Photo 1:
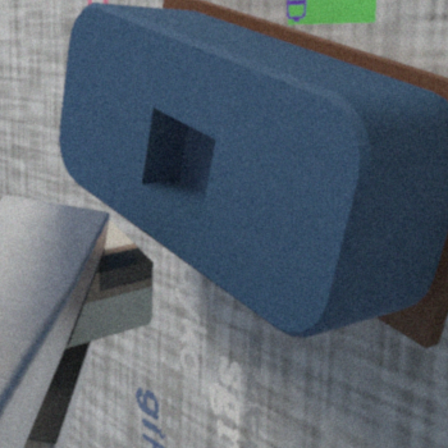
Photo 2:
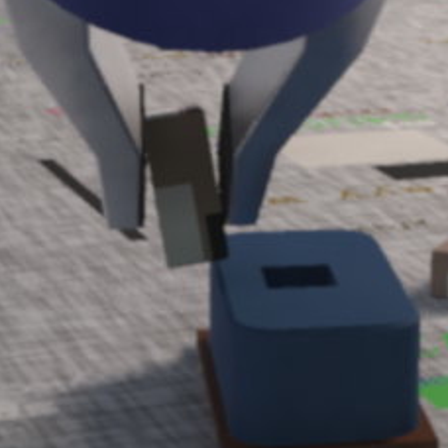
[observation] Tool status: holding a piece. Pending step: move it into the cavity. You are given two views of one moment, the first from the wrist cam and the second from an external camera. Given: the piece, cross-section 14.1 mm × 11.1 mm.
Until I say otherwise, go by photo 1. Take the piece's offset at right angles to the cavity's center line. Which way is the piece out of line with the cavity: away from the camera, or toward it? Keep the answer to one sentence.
It is out of line away from the camera.
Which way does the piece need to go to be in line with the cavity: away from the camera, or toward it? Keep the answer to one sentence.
It needs to go toward the camera.
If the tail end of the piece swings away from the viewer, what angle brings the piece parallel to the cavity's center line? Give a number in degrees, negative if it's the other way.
-10.1
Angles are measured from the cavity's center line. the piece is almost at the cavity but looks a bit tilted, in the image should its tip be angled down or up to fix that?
its tip should be angled down.
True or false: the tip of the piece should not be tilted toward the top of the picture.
True
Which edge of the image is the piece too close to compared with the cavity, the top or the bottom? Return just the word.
bottom
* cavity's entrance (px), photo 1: (176,163)
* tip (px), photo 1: (134,270)
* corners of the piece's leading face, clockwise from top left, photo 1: (117,225), (153,261), (152,317), (117,278)
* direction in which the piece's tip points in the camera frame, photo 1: [0.85, -0.17, 0.50]
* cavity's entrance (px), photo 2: (298,276)
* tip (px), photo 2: (197,259)
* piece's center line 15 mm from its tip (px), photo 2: (183,179)
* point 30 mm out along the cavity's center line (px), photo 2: (298,120)
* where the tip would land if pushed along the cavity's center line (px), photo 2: (197,278)
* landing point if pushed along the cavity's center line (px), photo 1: (153,267)
